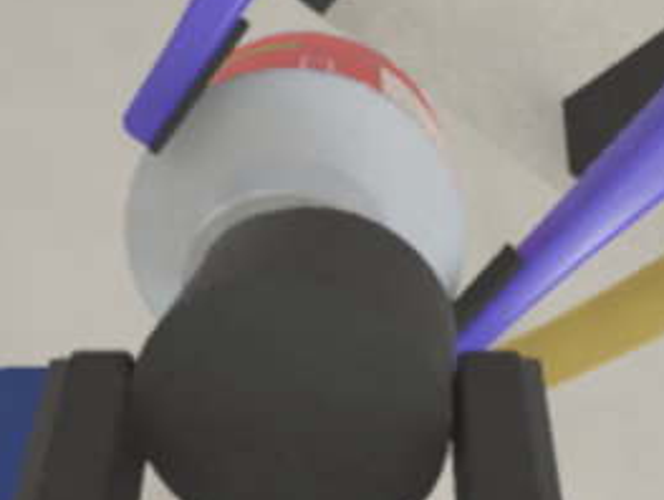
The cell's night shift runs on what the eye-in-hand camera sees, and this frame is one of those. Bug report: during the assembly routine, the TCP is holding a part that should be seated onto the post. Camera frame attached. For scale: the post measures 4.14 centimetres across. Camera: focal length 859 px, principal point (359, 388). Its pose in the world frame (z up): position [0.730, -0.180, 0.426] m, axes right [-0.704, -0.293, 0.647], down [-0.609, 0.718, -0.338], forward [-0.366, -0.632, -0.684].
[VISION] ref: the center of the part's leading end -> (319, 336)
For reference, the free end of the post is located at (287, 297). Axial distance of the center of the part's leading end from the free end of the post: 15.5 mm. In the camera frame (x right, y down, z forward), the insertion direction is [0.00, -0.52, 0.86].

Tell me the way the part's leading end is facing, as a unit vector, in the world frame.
[-0.09, -0.94, -0.33]
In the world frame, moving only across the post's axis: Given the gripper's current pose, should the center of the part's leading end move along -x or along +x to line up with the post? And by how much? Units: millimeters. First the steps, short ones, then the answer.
Move right ≈ -6.5 mm, along [-0.80, -0.25, 0.55]
Move farther from the camera ≈ 0.9 mm, along [-0.60, 0.33, -0.73]
x: -6.5 × -0.8 + 0.9 × -0.6 = 4.7 mm
Final answer: 4.7 mm +x
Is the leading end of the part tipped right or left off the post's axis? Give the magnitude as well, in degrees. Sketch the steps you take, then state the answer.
Leading end at (319, 336)
20 mm back along its center line: (298, 398)
If it were straight, that would be at (314, 398)
The difference has a component of 16.4 px left
At about 6.65 px/mm, that's 16.4 / 6.65 = 2.5 mm
Its rear end leans asin(2.5 / 20) = 7° that way, so its leading end points right
Final answer: 7° right
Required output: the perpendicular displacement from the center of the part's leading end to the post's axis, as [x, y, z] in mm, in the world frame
[4.7, 1.9, -4.2]
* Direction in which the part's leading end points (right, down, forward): [0.12, -0.51, 0.85]
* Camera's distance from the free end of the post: 16.1 cm
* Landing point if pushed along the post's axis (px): (323, 298)
